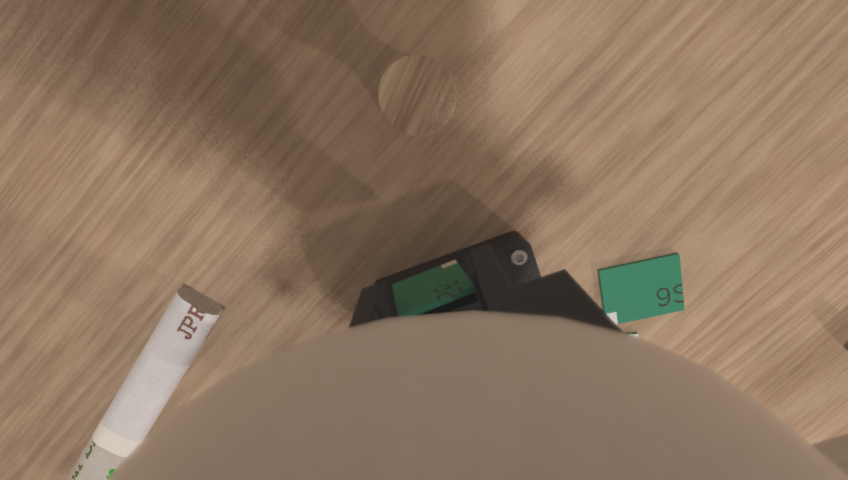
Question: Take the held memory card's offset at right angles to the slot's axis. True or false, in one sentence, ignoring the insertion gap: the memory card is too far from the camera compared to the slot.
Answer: False, it is not too far from the camera.

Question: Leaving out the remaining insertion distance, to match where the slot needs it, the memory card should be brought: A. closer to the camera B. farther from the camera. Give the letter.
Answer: B

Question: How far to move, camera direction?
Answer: 14 mm away from the camera.

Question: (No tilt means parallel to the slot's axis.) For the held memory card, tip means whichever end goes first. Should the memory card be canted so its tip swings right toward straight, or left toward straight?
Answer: Right

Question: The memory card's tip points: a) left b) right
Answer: a

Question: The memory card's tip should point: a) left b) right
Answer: b

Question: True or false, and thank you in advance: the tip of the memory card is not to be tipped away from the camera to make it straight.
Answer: True

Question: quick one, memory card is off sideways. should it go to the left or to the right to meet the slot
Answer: to the right

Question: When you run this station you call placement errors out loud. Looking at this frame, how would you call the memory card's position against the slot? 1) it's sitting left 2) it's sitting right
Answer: 1

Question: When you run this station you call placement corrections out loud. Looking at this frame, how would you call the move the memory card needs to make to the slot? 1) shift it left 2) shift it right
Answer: 2
